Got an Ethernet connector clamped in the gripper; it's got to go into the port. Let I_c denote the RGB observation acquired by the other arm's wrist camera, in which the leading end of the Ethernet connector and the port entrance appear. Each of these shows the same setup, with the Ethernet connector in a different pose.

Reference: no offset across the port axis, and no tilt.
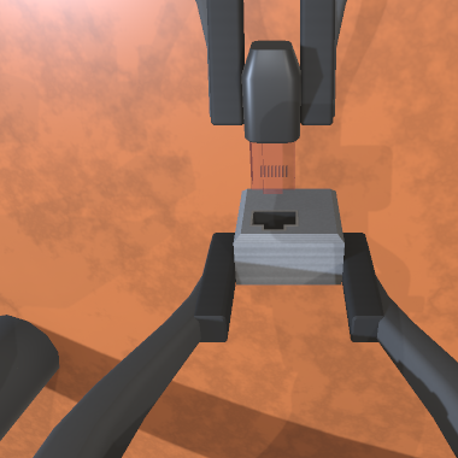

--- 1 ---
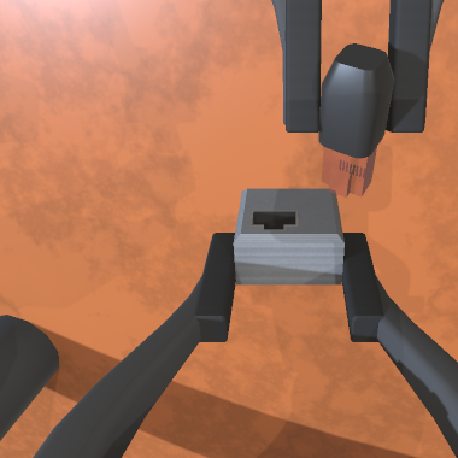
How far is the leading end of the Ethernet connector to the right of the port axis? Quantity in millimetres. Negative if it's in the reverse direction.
19.5
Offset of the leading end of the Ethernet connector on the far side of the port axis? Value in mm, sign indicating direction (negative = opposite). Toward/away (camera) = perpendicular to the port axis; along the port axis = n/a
-0.7
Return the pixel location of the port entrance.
(274, 218)
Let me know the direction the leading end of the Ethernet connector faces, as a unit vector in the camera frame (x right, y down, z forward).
[0.00, 0.69, 0.73]
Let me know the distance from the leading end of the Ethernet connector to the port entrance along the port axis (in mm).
12.3 mm

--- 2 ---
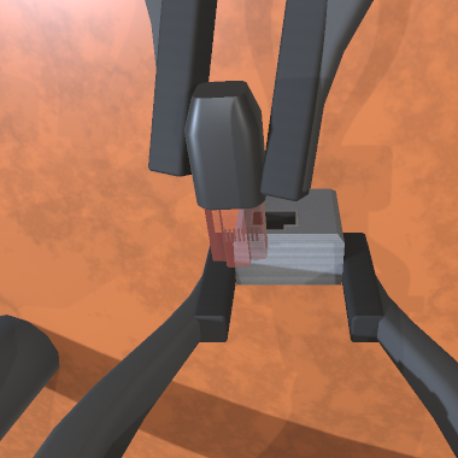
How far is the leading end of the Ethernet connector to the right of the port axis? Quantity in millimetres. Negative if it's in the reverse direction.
-8.6
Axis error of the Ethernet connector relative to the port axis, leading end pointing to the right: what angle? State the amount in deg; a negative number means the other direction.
3.0
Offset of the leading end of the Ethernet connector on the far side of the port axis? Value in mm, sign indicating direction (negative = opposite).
-29.1
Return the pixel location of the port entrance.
(274, 218)
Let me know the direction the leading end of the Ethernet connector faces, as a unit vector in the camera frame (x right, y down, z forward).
[0.05, 0.85, 0.53]
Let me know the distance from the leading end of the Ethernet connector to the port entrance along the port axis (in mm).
10.0 mm

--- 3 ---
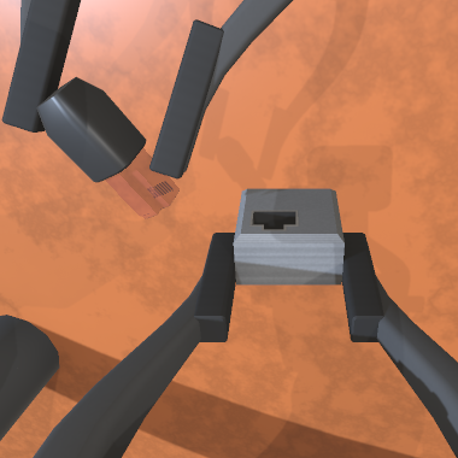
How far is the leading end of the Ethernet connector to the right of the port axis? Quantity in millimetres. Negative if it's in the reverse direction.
-30.6
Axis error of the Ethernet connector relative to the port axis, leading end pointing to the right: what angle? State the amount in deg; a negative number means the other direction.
32.1
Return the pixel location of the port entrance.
(274, 218)
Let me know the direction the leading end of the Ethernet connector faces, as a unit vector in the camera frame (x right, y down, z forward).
[0.53, 0.70, 0.49]
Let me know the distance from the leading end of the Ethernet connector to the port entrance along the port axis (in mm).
7.2 mm

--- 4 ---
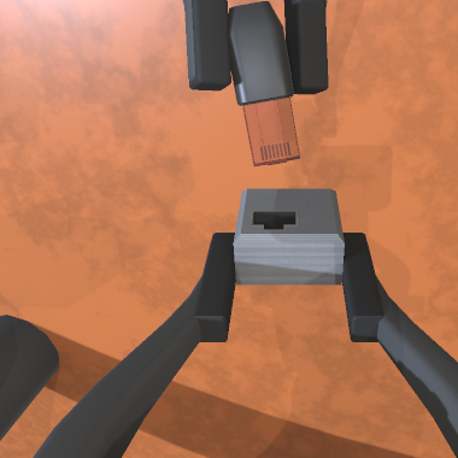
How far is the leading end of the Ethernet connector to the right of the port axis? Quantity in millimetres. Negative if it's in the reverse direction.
1.0
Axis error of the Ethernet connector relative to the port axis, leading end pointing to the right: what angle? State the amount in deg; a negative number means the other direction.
9.2
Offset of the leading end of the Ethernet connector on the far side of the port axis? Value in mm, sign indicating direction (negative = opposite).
-5.4
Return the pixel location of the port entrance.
(274, 218)
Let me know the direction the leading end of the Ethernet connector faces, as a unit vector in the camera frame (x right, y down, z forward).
[0.17, 0.96, 0.23]
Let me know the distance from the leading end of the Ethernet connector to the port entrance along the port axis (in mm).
20.4 mm

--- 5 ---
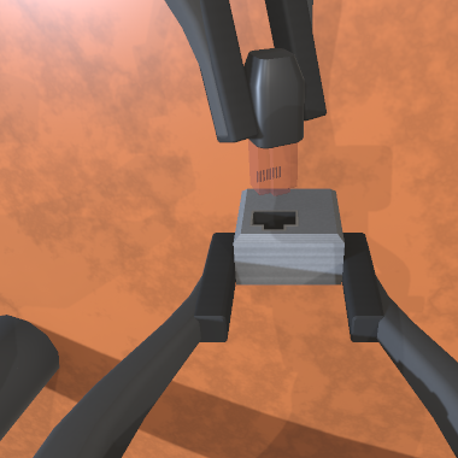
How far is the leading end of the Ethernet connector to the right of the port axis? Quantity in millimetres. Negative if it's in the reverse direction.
0.0
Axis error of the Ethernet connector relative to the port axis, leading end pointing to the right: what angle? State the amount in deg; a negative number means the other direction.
0.0
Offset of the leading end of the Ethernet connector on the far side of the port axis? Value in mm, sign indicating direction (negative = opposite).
4.6
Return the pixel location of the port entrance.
(274, 218)
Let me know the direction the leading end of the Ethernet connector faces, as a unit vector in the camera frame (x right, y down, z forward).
[0.00, 0.85, 0.53]
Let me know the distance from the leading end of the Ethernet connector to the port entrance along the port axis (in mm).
7.8 mm
